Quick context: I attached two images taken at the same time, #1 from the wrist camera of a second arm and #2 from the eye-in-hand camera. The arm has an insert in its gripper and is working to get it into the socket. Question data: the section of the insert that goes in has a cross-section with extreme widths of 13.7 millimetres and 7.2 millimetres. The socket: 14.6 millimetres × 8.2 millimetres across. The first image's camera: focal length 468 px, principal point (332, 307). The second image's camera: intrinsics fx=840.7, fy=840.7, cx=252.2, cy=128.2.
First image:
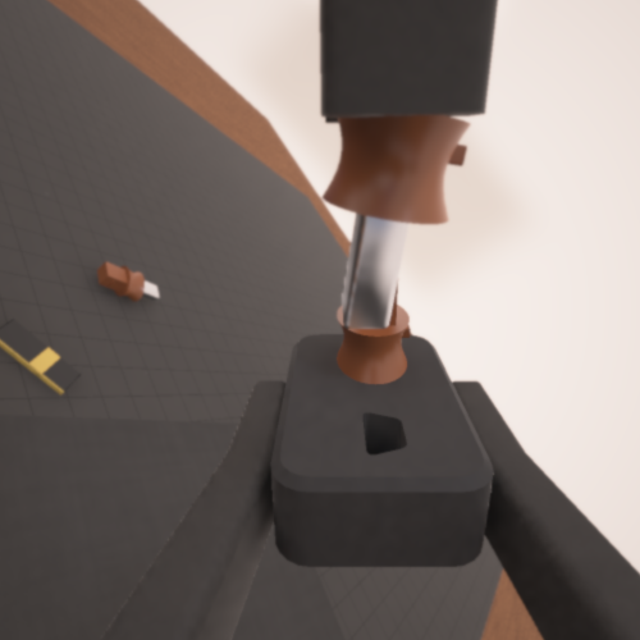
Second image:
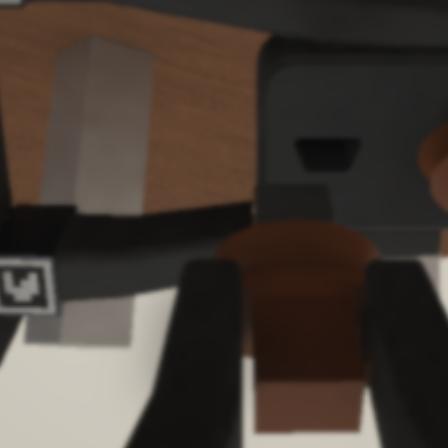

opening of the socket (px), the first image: (384, 432)
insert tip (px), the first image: (363, 315)
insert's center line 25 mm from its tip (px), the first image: (393, 156)
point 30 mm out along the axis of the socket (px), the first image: (390, 292)
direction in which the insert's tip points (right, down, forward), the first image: [-0.15, 0.93, 0.34]
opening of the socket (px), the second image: (327, 155)
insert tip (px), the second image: (290, 198)
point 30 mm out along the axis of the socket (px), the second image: (343, 226)
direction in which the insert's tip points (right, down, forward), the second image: [-0.02, -0.54, 0.84]
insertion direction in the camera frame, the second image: [-0.01, -0.41, 0.91]
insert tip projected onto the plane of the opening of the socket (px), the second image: (282, 132)
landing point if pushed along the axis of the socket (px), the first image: (360, 463)
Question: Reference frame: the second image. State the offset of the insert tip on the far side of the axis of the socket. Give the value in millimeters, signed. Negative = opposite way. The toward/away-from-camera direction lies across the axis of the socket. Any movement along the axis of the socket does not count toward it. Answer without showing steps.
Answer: -7.1
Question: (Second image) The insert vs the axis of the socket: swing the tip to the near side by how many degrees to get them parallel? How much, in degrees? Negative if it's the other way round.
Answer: -8
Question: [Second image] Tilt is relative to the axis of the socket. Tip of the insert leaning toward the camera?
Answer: Yes
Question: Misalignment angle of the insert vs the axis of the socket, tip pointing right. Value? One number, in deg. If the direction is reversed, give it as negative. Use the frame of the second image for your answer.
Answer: +1
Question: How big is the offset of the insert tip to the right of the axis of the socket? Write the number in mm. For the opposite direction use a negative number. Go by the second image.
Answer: -8.7
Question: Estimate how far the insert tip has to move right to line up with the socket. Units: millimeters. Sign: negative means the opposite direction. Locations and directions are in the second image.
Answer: +8.7
